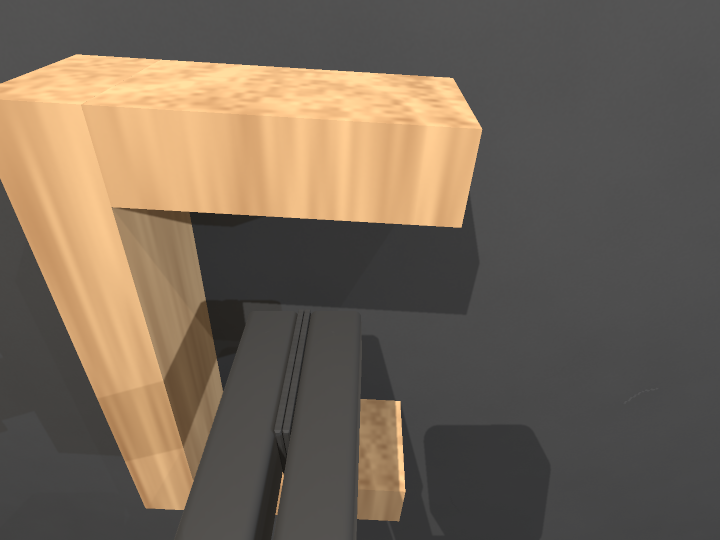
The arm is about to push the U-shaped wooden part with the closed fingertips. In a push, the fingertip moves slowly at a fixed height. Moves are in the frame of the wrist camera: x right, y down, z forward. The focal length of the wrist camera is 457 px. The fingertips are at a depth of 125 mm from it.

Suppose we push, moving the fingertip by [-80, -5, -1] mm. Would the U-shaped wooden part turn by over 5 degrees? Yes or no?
No

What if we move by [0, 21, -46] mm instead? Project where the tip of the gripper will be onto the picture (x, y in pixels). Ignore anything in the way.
[276, 487]
